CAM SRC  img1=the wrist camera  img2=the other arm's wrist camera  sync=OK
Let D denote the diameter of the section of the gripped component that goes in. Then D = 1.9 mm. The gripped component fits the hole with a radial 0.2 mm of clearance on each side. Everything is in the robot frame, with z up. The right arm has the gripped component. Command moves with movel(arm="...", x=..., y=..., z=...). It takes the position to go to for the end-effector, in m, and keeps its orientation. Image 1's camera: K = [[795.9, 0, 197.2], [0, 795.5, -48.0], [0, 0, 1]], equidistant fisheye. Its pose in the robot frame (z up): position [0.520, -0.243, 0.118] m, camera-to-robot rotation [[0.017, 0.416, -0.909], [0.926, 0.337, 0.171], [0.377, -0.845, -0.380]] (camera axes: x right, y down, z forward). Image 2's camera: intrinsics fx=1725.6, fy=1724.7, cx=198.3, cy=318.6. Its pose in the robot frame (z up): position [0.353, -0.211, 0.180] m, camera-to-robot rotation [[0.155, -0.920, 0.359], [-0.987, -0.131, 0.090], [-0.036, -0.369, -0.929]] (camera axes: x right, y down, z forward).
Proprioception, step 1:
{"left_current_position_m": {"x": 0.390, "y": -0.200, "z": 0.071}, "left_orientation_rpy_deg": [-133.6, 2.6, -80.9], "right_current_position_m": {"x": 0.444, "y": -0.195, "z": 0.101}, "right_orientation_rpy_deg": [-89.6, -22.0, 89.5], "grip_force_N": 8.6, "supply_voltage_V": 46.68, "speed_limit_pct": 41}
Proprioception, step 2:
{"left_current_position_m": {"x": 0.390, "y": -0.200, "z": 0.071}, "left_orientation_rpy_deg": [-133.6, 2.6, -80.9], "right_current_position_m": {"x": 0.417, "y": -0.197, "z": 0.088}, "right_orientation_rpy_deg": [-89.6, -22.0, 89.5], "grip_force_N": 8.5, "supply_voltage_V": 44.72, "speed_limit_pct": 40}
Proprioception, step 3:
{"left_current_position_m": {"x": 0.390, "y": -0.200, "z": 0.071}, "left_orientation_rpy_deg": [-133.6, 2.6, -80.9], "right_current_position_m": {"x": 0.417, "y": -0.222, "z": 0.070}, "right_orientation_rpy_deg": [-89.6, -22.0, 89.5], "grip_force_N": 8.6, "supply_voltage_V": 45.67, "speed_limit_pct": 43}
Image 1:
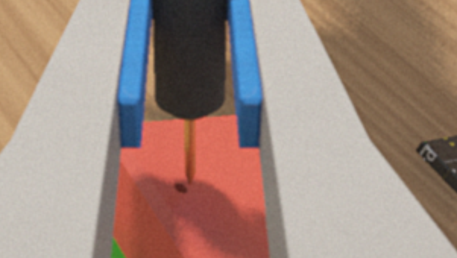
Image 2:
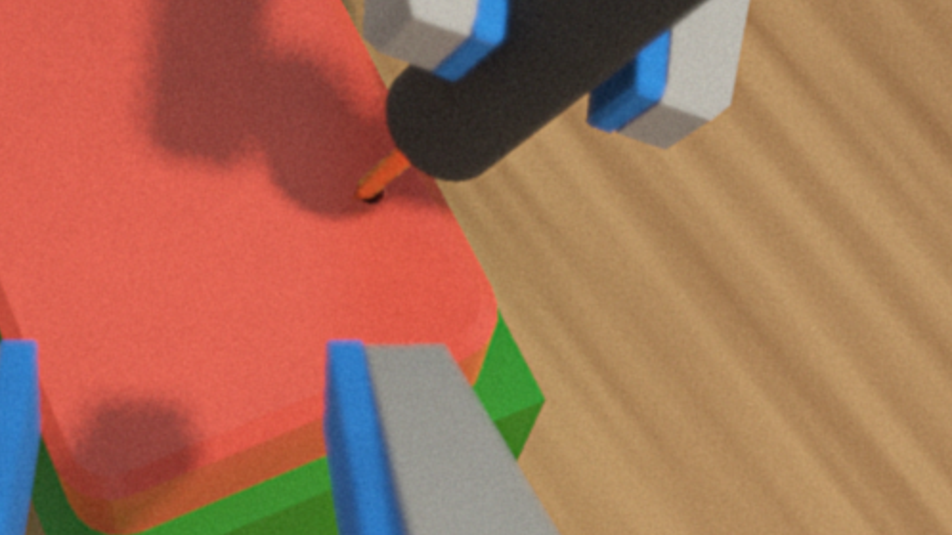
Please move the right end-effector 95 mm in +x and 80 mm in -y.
movel(arm="right", x=0.512, y=-0.302, z=0.070)
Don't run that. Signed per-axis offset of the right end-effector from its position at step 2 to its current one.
{"x": 0.000, "y": -0.025, "z": -0.018}
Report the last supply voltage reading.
45.67 V
